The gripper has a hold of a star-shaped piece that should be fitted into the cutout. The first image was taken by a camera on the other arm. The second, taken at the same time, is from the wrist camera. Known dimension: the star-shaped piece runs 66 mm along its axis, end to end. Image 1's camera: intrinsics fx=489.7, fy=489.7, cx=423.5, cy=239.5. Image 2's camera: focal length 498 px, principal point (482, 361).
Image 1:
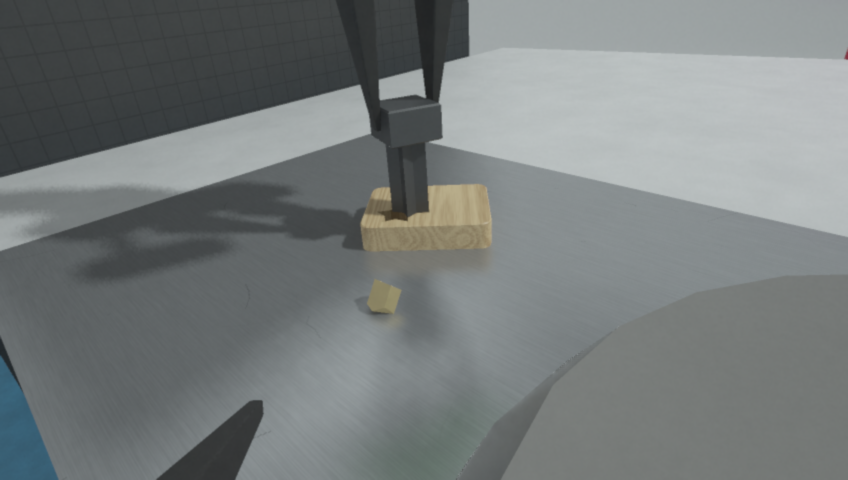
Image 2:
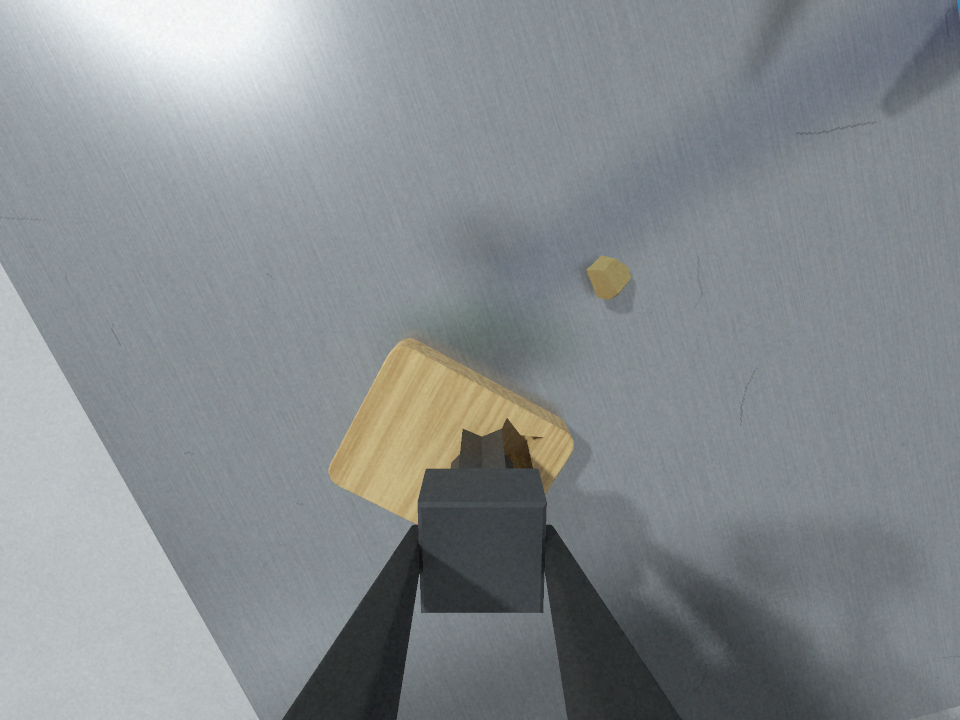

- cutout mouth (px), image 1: (396, 214)
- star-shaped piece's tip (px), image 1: (411, 209)
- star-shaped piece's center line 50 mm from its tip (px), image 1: (405, 130)
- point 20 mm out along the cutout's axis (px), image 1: (393, 183)
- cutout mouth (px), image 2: (510, 451)
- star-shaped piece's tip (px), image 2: (482, 453)
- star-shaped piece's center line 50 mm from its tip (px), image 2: (482, 525)
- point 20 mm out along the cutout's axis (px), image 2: (514, 475)
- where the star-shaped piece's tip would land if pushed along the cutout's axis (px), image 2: (482, 453)
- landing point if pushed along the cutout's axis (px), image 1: (411, 209)
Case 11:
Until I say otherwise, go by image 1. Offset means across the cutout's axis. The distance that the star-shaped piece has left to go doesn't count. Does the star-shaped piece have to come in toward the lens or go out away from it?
in
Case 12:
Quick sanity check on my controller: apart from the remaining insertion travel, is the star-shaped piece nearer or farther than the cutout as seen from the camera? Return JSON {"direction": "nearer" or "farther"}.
{"direction": "farther"}
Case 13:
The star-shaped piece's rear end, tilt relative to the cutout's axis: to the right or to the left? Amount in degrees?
0°
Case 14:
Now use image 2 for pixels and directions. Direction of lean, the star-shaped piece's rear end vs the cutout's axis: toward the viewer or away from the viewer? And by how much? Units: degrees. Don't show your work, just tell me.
0°
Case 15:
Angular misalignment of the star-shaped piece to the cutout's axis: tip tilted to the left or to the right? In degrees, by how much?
0°
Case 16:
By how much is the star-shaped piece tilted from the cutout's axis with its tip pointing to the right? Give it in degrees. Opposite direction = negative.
0
